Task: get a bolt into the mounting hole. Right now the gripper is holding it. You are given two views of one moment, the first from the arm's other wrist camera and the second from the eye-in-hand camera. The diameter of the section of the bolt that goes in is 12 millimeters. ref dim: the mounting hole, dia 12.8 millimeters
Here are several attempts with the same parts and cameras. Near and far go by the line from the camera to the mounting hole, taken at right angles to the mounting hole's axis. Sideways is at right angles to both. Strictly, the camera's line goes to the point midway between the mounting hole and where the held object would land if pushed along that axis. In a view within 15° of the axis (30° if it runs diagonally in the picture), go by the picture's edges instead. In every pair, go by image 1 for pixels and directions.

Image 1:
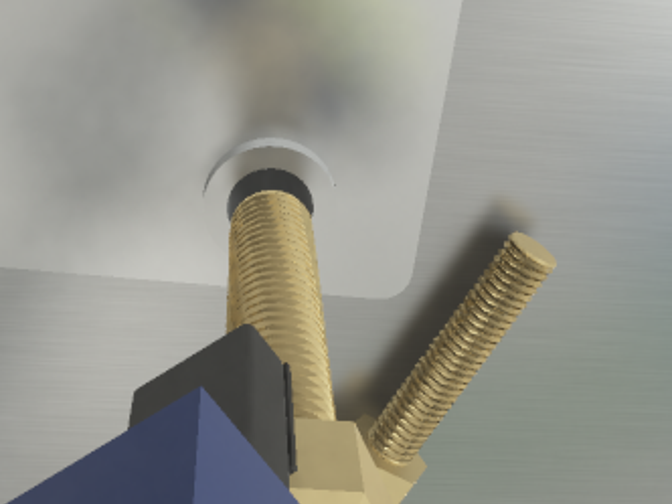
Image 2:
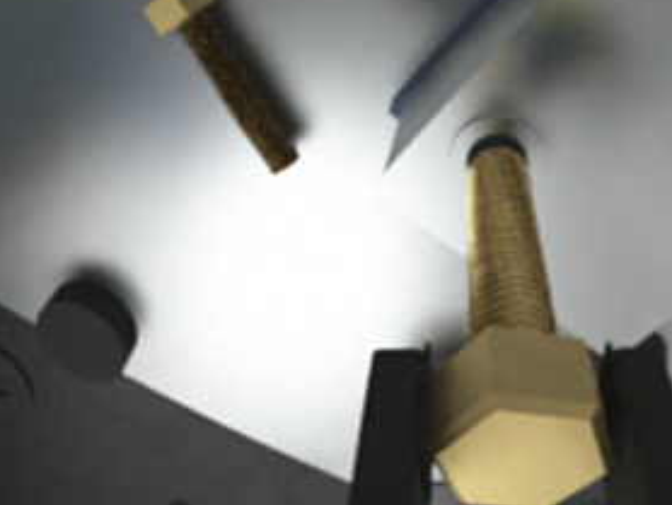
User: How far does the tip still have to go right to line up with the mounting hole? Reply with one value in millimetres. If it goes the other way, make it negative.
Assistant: 0.0

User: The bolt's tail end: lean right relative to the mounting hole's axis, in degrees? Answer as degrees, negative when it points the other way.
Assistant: 0

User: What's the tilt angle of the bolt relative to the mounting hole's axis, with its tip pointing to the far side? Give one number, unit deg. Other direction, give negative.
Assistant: 0

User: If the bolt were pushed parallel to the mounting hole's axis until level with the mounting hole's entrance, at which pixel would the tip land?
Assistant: (270, 208)

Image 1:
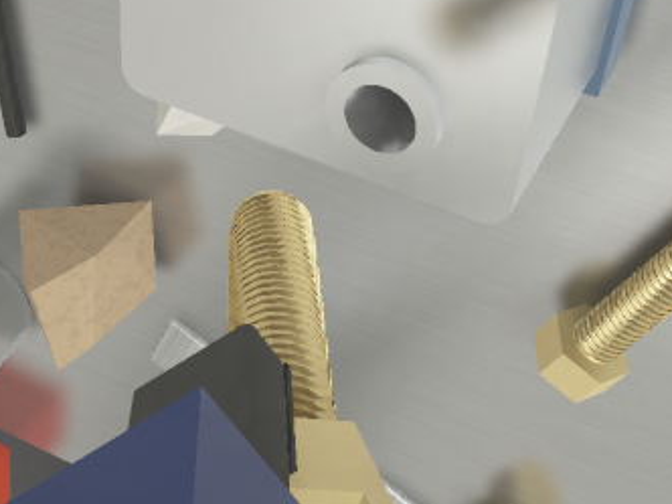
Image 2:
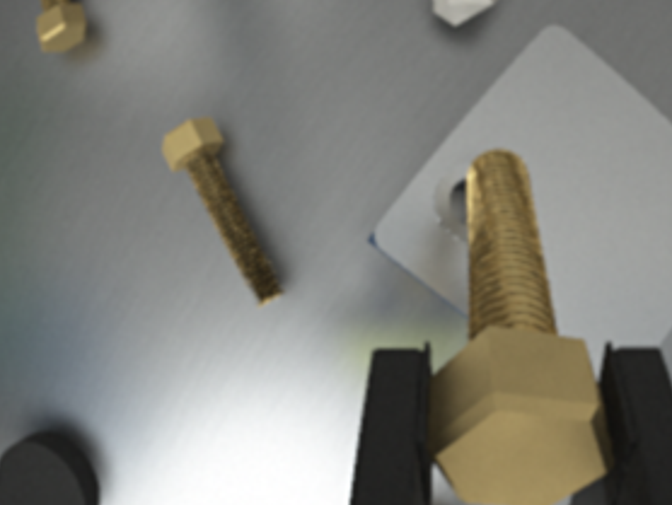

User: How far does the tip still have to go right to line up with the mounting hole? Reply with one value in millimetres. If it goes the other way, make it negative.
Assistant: 1.9

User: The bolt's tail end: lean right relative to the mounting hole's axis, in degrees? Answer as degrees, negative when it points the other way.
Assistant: 18

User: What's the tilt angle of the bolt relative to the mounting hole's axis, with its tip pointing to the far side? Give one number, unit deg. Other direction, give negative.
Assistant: 28

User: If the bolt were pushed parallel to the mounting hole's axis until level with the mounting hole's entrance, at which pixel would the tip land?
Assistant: (362, 121)

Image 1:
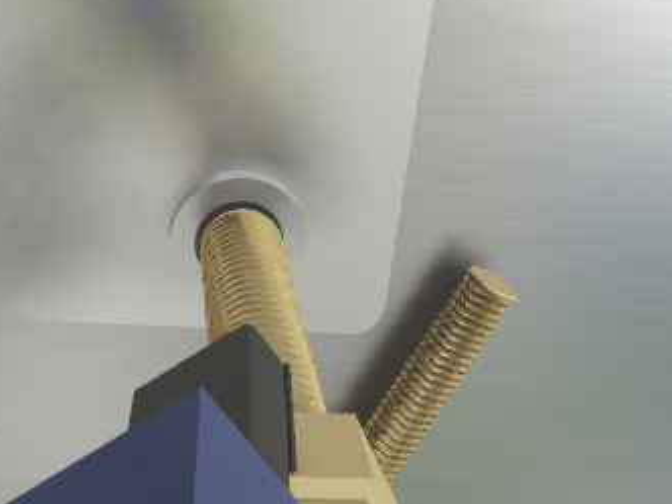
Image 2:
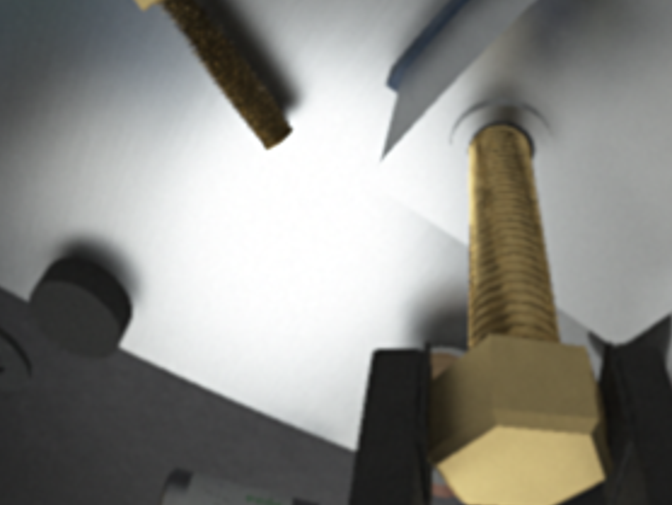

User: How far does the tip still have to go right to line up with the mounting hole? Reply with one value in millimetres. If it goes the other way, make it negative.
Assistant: -0.2

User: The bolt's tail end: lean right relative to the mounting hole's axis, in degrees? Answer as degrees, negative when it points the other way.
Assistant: 0

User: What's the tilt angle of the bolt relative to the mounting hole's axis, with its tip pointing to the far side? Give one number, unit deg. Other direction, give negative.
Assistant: 0

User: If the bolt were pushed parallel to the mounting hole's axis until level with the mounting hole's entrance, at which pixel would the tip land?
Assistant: (240, 244)

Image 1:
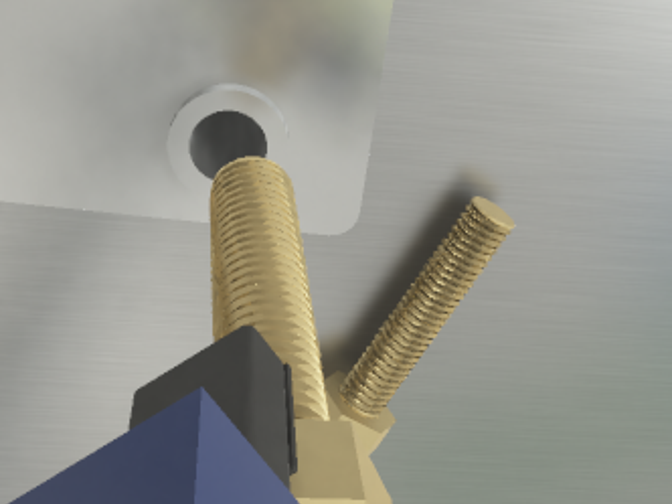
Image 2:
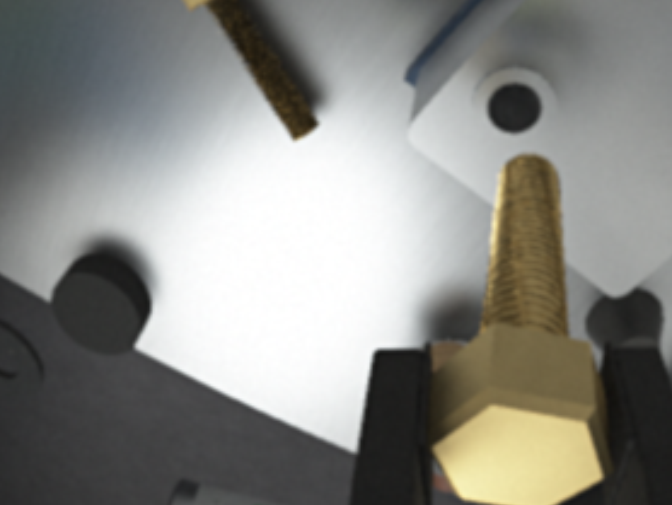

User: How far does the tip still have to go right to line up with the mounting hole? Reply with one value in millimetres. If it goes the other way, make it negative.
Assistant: -4.1

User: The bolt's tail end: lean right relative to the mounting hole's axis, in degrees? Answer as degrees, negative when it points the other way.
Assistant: 4

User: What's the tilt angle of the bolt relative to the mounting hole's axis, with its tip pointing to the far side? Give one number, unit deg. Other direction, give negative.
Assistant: -6

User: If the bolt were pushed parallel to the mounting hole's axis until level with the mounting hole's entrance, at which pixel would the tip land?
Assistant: (255, 126)
